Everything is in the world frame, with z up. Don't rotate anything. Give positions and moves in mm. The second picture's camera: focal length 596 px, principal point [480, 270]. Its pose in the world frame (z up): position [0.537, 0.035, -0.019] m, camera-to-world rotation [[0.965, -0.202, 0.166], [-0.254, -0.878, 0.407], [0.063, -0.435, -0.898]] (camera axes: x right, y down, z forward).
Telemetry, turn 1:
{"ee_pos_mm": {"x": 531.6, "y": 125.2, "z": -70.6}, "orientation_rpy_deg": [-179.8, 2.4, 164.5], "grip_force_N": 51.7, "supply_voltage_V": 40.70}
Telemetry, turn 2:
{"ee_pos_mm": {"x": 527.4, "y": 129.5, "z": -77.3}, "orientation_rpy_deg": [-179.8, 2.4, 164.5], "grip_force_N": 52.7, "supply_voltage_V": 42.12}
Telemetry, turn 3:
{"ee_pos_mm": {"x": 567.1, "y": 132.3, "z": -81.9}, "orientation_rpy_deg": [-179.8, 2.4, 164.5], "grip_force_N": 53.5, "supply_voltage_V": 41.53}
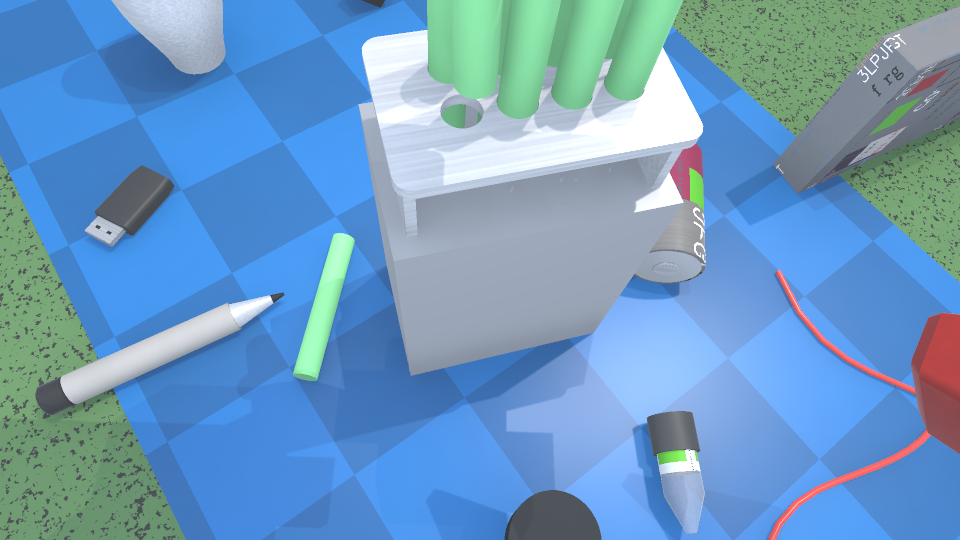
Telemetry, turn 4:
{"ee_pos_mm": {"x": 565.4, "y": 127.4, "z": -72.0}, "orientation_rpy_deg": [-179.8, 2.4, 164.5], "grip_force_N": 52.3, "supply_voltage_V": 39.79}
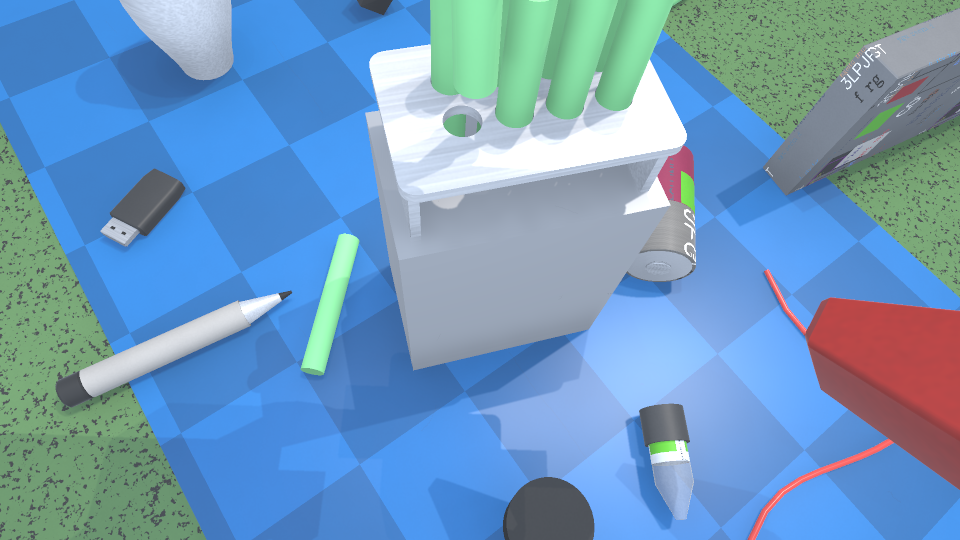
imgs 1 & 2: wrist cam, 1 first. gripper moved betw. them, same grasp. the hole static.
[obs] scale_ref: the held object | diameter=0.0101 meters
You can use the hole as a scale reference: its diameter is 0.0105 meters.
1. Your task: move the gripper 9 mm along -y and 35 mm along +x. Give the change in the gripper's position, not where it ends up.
{"x": 35.0, "y": -9.0, "z": 0.0}
